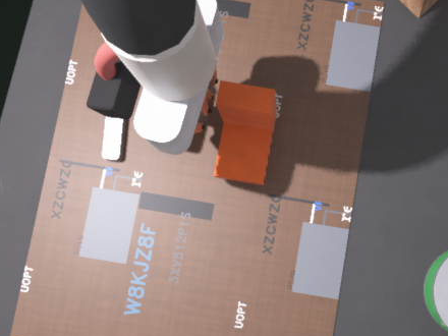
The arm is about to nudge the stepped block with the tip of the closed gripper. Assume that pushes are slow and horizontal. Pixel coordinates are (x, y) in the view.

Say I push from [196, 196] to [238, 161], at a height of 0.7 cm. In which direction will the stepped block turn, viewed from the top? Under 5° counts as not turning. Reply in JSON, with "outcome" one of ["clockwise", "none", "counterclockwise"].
{"outcome": "counterclockwise"}
